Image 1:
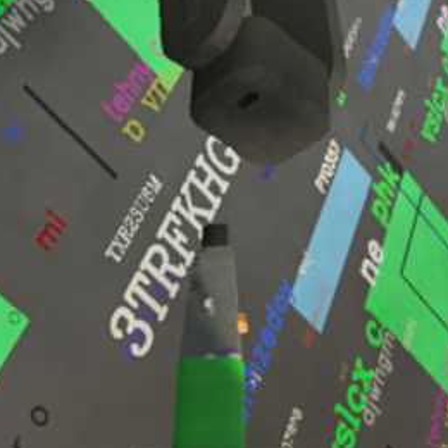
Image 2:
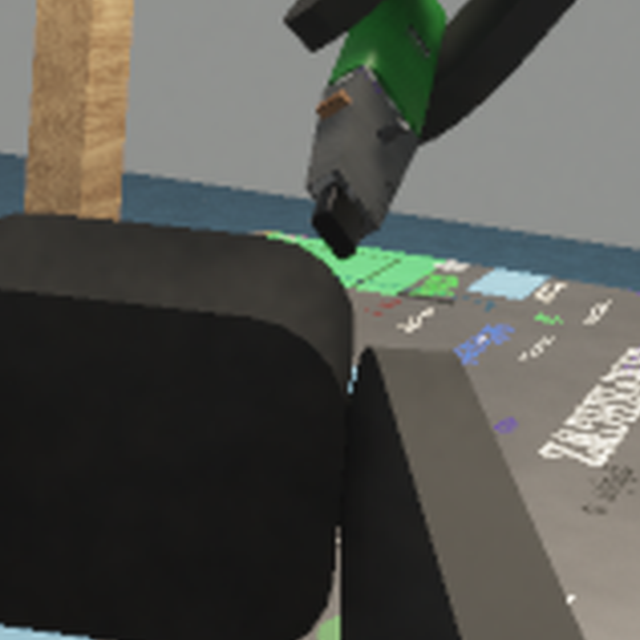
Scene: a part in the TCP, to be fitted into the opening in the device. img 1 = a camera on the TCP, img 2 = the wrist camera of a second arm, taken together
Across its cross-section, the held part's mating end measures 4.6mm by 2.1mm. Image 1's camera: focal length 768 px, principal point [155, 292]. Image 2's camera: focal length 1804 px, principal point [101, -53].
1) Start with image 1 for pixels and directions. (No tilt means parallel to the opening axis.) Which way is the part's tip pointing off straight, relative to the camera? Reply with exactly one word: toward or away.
away
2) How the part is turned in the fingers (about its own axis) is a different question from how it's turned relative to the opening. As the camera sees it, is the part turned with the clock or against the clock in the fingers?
against
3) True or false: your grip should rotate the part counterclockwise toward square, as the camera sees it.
False
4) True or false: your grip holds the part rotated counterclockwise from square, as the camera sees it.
True
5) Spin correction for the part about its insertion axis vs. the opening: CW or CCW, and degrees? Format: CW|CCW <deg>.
CCW 39
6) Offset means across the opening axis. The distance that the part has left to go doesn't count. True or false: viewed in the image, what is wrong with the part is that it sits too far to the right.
False
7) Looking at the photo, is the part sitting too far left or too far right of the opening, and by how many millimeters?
Too far left, 5.0 mm
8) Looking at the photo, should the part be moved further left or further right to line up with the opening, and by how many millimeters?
Further right, 5.0 mm
